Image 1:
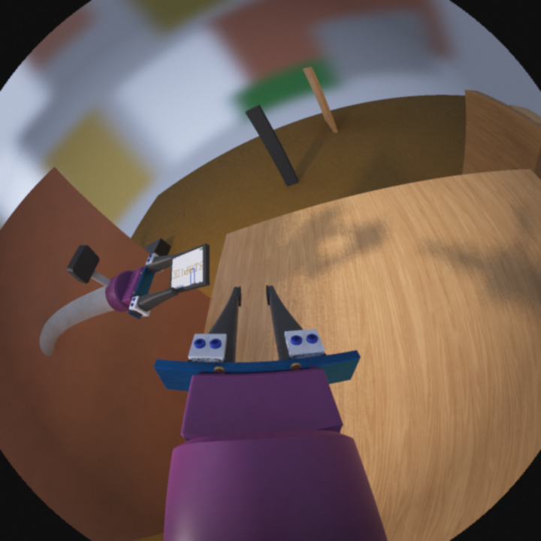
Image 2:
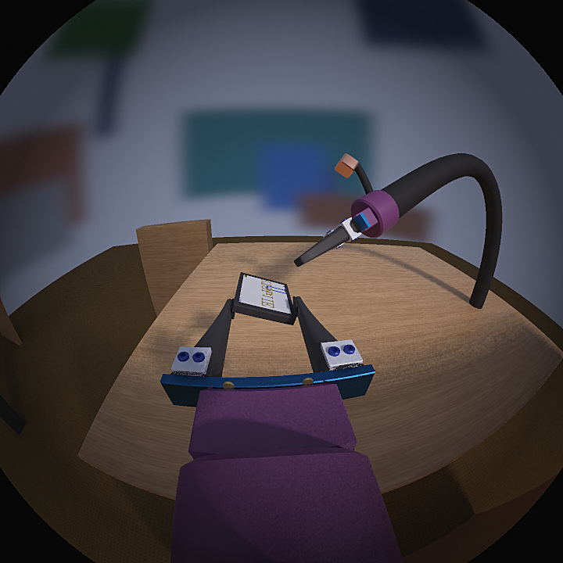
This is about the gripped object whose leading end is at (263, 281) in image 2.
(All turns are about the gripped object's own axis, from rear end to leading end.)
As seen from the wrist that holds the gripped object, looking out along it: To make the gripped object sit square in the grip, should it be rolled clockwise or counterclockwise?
Counterclockwise

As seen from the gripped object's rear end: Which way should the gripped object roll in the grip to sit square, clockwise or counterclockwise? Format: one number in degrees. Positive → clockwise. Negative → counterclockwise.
-18
